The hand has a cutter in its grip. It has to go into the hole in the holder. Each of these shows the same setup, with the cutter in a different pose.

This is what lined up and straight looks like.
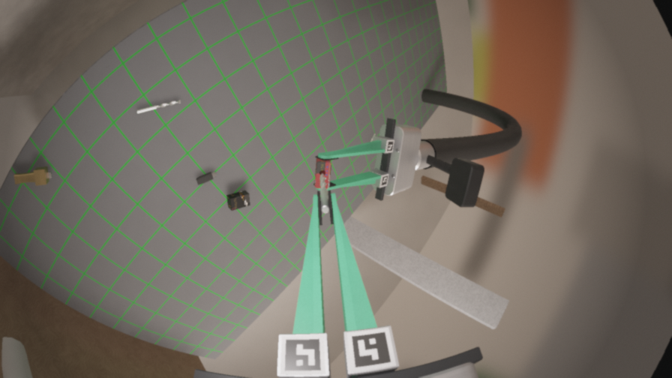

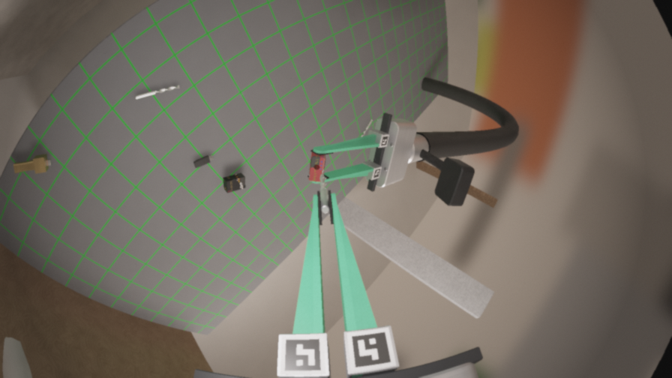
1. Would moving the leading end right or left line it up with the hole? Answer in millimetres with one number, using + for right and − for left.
-5.2
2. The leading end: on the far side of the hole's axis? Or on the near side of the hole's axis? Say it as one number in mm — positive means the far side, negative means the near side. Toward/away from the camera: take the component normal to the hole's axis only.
0.7
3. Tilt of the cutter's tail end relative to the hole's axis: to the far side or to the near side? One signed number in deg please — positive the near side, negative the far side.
6
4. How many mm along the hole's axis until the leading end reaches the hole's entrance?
Unclear at this size: probably 7 to 30 mm. A closer look would settle it.

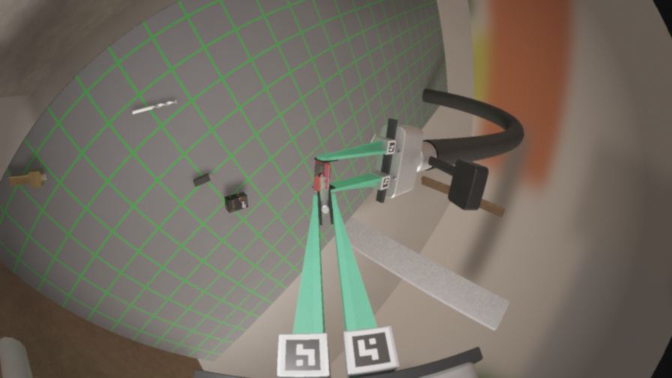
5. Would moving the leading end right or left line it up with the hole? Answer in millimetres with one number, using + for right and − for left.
-1.0
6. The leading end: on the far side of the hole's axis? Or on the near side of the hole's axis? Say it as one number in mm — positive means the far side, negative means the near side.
0.6
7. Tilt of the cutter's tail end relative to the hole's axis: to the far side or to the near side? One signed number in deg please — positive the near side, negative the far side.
0
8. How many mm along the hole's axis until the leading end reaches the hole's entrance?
Unclear at this size: probably 0 to 10 mm. A closer look would settle it.

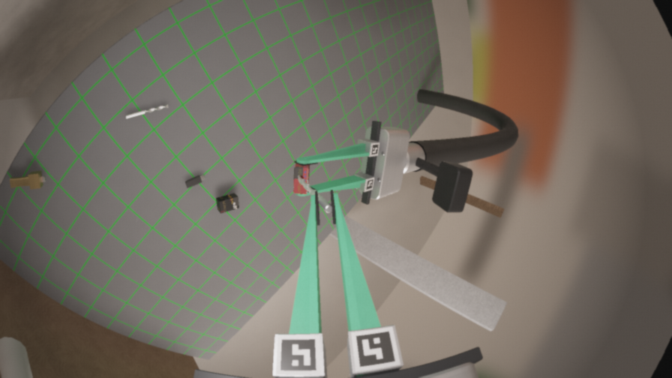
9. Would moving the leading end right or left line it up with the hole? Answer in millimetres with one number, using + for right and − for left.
1.1
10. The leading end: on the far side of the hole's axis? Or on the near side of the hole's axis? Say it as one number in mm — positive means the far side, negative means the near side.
-3.1
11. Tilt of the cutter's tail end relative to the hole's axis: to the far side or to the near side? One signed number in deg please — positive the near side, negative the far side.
5
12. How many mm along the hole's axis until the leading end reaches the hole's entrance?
Unclear at this size: probably 0 to 19 mm. A closer look would settle it.
